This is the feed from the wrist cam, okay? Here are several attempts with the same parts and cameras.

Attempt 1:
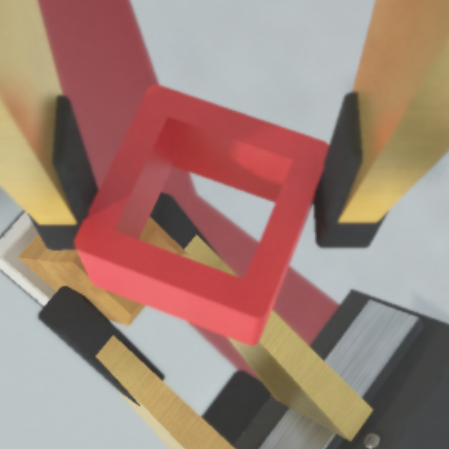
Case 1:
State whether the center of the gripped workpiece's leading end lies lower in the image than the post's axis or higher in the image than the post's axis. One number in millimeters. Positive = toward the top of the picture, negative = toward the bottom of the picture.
5.0
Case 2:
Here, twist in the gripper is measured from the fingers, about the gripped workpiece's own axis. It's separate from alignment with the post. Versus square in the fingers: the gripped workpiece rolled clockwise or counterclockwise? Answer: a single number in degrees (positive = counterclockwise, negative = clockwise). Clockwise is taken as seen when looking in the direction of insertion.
-22
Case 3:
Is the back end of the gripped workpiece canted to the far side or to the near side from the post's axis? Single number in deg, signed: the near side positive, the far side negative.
26
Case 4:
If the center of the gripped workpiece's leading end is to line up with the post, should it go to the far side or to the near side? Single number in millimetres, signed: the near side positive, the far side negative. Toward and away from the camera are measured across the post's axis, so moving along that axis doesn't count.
7.9
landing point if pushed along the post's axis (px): (163, 236)

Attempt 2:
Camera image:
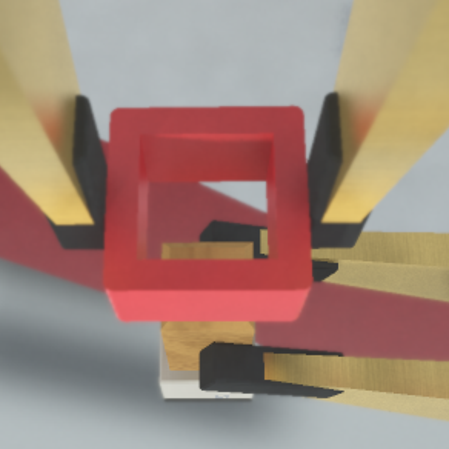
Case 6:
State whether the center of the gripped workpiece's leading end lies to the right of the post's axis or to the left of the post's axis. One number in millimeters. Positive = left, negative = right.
0.0
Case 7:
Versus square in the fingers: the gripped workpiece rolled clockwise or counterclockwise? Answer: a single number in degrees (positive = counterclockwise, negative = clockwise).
0
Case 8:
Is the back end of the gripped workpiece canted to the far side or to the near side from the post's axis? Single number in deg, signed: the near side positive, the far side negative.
0
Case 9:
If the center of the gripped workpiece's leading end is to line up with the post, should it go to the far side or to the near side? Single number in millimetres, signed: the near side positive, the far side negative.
0.0
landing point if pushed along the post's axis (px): (207, 282)

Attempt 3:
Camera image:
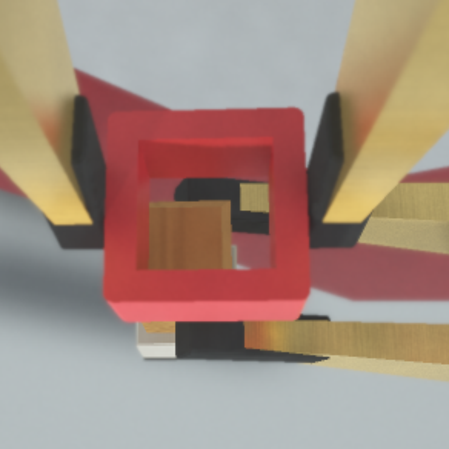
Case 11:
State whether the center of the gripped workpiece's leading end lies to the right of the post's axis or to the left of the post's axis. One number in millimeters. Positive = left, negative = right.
-5.7
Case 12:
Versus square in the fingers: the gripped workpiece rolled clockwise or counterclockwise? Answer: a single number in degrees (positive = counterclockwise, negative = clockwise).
0
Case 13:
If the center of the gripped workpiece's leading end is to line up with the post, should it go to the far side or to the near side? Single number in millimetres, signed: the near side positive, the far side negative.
-1.1
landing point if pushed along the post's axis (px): (208, 250)

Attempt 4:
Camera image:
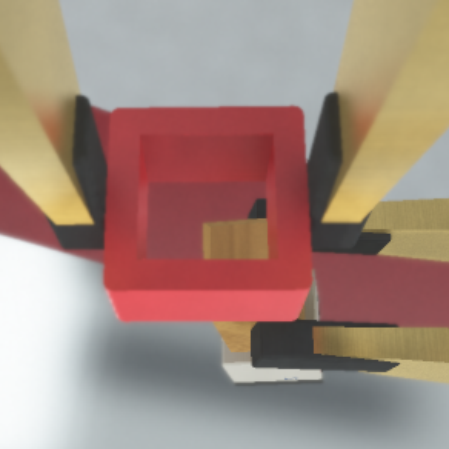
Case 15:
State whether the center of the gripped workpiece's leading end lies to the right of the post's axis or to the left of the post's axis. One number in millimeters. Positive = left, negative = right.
5.9
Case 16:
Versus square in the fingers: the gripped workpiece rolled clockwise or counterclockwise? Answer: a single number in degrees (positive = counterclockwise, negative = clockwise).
0
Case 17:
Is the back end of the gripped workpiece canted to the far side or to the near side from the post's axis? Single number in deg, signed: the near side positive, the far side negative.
4
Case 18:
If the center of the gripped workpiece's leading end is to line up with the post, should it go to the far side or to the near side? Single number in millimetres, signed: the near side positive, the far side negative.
-4.1
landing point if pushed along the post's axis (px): (229, 284)

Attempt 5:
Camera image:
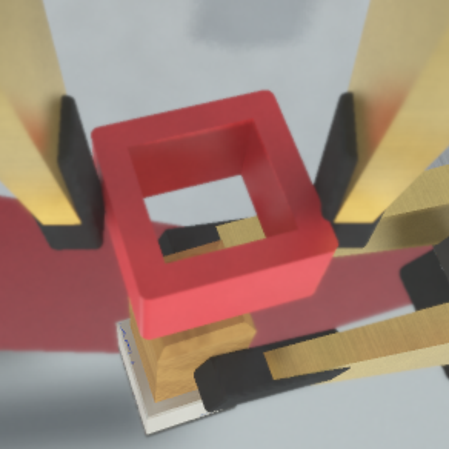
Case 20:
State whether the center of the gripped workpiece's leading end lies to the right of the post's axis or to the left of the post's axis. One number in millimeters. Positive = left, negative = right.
-0.3
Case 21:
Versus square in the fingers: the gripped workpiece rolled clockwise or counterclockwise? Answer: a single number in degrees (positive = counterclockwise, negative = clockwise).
18
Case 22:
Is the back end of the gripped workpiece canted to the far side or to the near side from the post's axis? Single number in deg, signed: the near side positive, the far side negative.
-4
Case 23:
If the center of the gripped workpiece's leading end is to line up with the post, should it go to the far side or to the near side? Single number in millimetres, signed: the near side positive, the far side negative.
7.2
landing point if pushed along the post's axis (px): (199, 262)

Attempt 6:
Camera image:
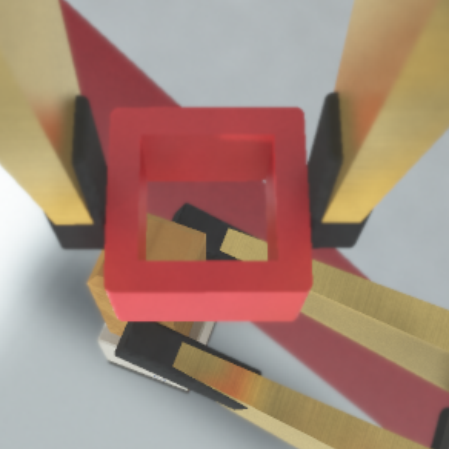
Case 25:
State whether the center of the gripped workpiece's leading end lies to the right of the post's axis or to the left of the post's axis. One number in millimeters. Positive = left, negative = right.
-12.8
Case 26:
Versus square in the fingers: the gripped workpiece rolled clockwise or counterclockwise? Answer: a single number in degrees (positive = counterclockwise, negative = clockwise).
0
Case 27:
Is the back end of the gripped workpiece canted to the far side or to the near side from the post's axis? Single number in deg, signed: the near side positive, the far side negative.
1
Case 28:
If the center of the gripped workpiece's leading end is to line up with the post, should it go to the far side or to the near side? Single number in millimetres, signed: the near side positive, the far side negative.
-8.1
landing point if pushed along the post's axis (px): (206, 282)

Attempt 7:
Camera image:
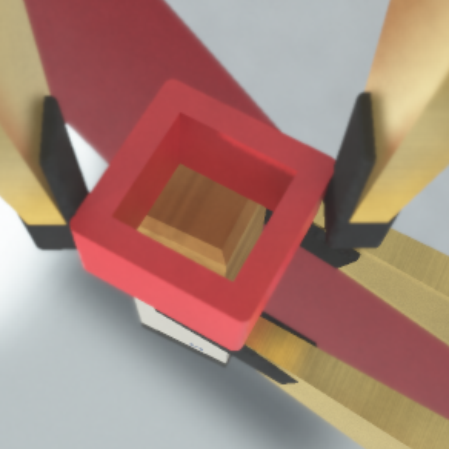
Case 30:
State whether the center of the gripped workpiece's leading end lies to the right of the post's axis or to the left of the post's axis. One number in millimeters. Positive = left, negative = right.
0.2
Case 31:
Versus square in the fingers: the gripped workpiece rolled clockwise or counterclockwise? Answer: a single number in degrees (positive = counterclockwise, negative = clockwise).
-29
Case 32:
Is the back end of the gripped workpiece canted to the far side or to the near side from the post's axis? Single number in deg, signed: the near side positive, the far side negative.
-1
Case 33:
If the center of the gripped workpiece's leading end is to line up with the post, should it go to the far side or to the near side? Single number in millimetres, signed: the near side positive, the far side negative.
-10.8
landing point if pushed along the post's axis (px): (202, 247)

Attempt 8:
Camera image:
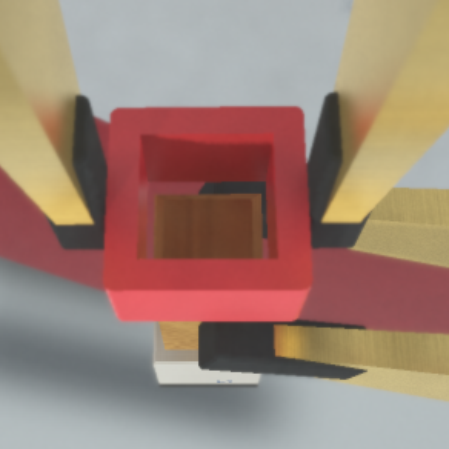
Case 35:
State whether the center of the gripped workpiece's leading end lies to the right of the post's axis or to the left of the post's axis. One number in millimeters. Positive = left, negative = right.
0.2
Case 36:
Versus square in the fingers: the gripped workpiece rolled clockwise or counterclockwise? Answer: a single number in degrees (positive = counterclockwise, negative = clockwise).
0
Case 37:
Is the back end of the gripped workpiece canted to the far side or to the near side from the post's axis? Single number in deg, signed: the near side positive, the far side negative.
0
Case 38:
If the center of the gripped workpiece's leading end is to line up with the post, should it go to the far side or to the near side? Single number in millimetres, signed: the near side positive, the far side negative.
0.6
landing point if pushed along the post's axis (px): (207, 236)
